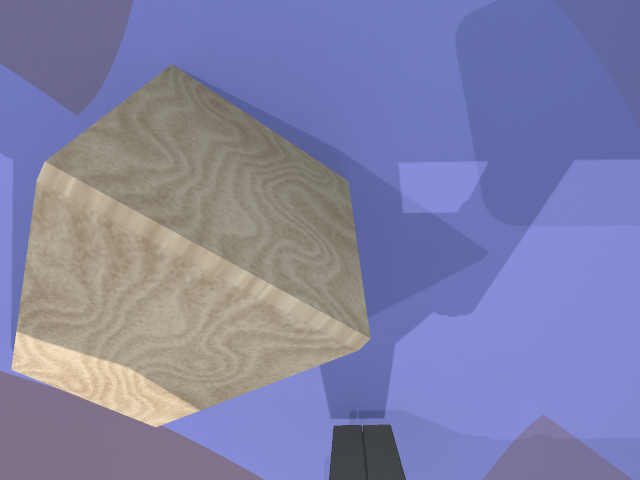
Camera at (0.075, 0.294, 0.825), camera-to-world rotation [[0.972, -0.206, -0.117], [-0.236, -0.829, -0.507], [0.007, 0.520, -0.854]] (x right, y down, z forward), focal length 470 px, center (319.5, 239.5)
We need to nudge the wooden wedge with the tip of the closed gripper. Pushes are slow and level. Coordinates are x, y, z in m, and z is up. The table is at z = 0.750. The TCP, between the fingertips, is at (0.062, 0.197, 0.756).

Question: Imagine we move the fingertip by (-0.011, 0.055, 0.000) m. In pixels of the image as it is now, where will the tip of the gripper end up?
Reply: (239, 263)

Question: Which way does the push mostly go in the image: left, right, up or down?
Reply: up

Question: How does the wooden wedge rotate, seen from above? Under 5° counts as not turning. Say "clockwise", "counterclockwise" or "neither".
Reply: counterclockwise
